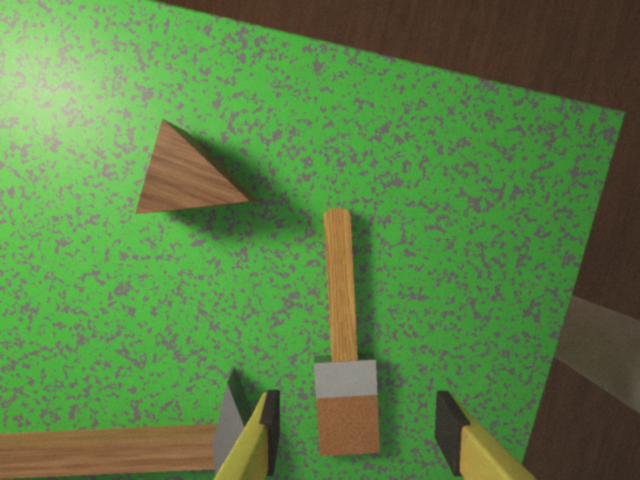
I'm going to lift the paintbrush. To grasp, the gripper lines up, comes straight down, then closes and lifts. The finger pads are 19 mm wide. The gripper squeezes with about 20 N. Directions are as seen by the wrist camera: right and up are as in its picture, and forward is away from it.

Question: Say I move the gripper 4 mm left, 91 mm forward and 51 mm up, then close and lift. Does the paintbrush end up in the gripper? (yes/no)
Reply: no

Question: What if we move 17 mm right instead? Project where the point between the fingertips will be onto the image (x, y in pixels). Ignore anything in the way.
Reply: (396, 413)

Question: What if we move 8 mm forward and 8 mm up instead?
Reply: (356, 387)
